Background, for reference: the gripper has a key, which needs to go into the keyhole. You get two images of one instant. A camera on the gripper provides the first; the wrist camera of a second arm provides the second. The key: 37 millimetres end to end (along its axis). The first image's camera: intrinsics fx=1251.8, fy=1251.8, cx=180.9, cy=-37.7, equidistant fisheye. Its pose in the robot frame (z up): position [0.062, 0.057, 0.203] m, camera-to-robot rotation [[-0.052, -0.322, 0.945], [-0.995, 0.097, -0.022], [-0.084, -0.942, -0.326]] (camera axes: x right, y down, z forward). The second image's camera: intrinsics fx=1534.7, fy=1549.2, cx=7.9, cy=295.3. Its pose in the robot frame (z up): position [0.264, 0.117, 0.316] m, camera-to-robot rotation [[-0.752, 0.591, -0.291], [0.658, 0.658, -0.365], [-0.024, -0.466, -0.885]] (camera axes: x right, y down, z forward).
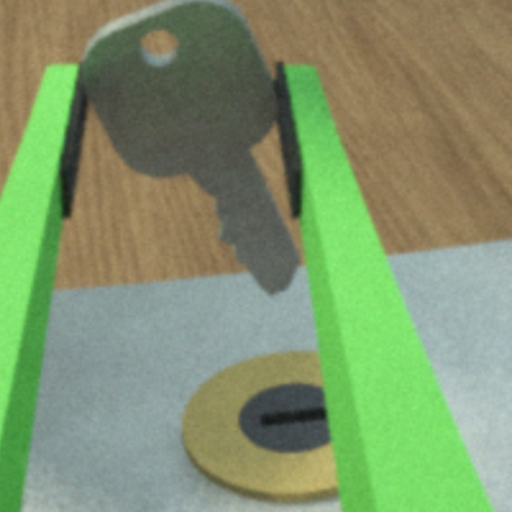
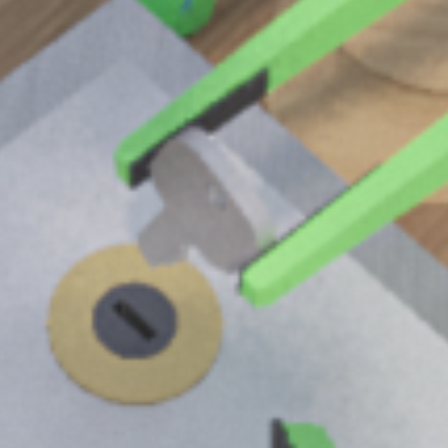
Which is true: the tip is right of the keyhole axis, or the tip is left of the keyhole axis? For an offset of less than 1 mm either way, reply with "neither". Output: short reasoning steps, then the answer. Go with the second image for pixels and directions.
Tip at (151, 258), keyhole at (134, 320)
Gap along the axis ≈ 20.2 mm
Pushed straight in, it lands at (143, 321)
Its miss has a component of 8.8 px right
Scale that way ≈ 6.42 px/mm
Offset = 8.8 / 6.42 = 1.4 mm
Answer: right
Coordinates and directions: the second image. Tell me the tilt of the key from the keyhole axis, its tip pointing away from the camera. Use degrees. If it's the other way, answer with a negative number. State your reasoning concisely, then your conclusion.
Tip at (151, 258)
30 mm back along its center line: (215, 198)
If it were straight, that would be at (164, 142)
The difference has a component of 43.0 px toward the camera
At about 6.73 px/mm, that's 43.0 / 6.73 = 6.4 mm
Its tail end leans asin(6.4 / 30) = 12° that way, so its tip points away from the camera
Answer: +12
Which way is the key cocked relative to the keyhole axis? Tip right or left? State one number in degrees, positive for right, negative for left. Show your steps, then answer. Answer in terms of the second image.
Tip at (151, 258)
30 mm back along its center line: (215, 198)
If it were straight, that would be at (164, 142)
The difference has a component of 56.6 px right
At about 7.94 px/mm, that's 56.6 / 7.94 = 7.1 mm
Its tail end leans asin(7.1 / 30) = 14° that way, so its tip points left
Answer: -14
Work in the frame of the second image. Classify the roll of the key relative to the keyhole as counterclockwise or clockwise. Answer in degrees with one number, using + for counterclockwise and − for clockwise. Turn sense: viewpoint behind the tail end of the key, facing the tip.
-3
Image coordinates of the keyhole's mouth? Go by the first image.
(293, 417)
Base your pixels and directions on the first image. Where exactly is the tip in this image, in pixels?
(278, 288)
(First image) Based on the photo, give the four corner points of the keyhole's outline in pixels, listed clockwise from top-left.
(259, 414), (325, 407), (327, 419), (261, 427)
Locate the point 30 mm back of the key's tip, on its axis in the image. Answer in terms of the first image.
(172, 70)
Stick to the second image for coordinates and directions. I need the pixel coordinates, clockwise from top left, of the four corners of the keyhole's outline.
(111, 307), (122, 298), (158, 333), (147, 342)
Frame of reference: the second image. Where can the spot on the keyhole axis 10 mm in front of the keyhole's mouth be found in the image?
(138, 290)
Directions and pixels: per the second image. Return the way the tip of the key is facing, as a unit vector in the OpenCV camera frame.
[-0.18, 0.23, 0.96]
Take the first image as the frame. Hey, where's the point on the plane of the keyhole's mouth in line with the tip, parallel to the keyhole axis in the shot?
(285, 422)
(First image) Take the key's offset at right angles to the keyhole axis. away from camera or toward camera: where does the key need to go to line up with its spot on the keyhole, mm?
away from camera, 0.9 mm
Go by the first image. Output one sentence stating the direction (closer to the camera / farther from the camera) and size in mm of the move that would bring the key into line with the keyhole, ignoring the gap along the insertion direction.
Move it 0.9 mm farther from the camera.
